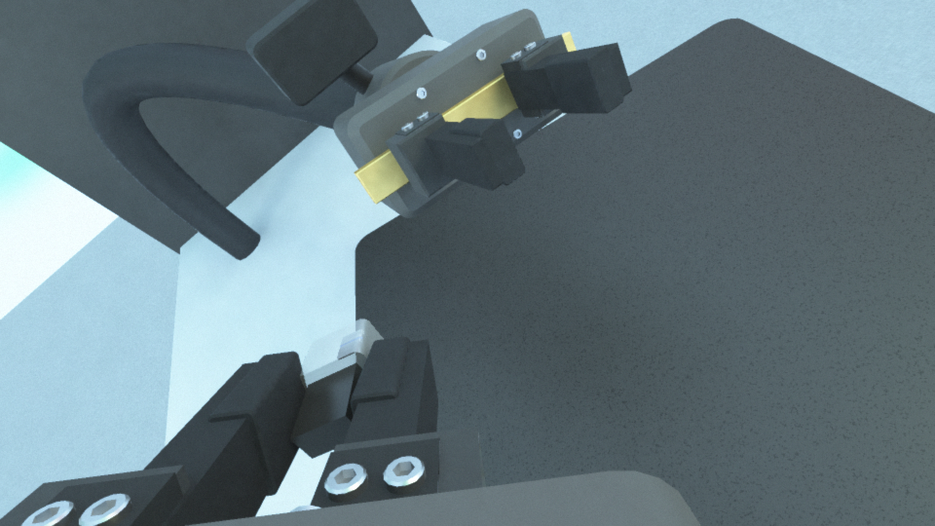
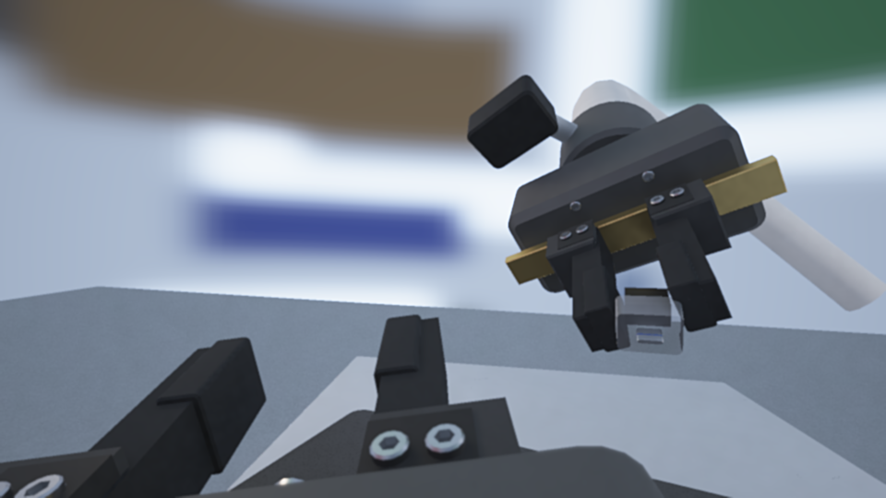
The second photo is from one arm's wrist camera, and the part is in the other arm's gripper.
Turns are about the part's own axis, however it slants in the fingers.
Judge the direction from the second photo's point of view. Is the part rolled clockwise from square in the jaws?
yes
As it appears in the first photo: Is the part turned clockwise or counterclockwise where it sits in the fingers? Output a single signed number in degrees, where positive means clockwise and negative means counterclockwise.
-21
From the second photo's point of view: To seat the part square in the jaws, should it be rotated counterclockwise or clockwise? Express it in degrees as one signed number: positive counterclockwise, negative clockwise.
21
